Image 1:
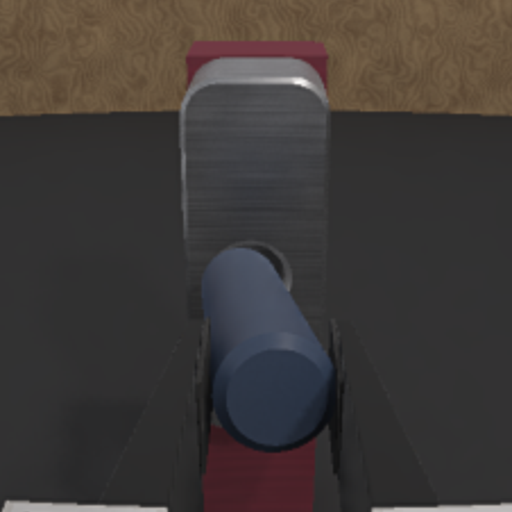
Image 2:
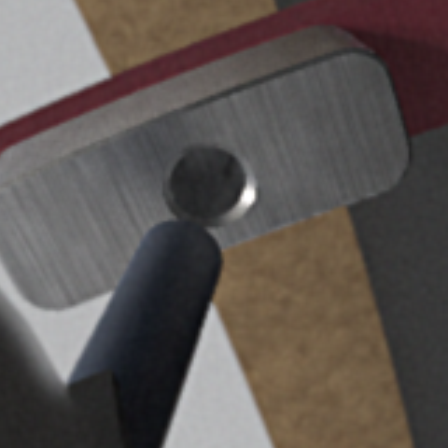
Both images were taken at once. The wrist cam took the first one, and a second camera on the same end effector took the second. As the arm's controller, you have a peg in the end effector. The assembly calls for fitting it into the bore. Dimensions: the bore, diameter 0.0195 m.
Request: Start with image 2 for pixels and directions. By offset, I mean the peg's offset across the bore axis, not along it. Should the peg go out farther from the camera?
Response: No
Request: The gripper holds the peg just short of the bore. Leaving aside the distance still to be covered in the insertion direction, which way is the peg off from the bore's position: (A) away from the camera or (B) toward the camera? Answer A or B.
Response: A
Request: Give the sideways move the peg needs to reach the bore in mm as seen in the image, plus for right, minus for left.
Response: +10.2 mm
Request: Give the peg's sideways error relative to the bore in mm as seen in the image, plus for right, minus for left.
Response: -10.2 mm
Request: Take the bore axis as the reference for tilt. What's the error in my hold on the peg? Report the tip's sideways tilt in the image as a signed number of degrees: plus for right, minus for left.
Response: 15°
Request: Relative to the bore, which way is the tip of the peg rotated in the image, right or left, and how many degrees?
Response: Right, 15 degrees
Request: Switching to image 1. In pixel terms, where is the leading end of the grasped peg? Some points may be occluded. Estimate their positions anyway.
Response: (239, 285)
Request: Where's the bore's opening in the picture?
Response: (250, 278)
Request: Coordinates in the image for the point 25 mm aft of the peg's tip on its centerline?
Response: (246, 306)
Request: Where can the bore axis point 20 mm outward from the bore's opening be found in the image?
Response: (249, 311)
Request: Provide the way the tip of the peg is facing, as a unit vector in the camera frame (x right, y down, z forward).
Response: [-0.10, -0.20, 0.97]
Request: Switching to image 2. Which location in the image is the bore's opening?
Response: (209, 186)
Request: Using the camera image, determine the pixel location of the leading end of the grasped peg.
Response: (182, 255)
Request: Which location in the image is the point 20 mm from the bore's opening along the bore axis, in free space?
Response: (219, 218)
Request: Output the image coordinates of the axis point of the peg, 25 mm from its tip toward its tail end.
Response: (158, 309)
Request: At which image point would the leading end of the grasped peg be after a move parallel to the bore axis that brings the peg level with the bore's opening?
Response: (172, 208)
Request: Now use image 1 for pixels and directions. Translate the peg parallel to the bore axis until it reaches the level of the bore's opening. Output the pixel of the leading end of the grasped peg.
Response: (242, 243)
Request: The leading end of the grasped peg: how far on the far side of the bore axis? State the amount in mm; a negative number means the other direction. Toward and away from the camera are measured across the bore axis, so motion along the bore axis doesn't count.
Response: -10.5
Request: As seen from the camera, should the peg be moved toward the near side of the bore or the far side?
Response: far
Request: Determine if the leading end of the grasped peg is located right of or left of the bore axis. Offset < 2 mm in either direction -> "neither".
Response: Left
